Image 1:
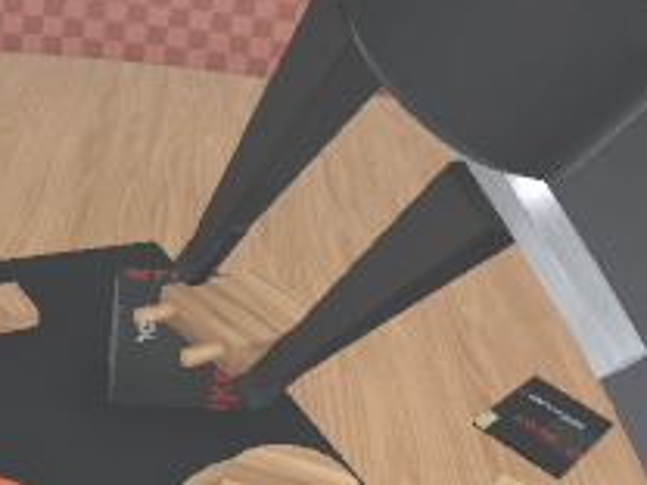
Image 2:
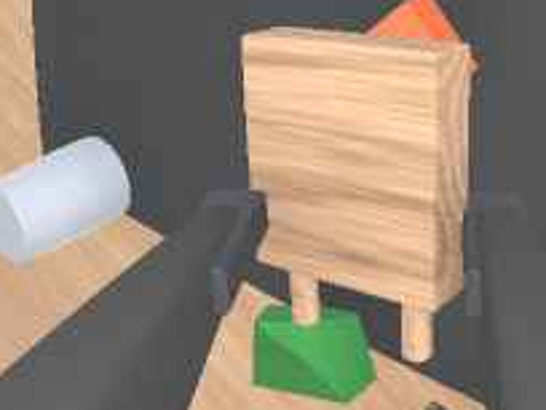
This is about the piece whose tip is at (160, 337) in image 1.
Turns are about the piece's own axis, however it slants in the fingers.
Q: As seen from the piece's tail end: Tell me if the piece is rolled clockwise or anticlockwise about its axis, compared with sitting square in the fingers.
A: clockwise
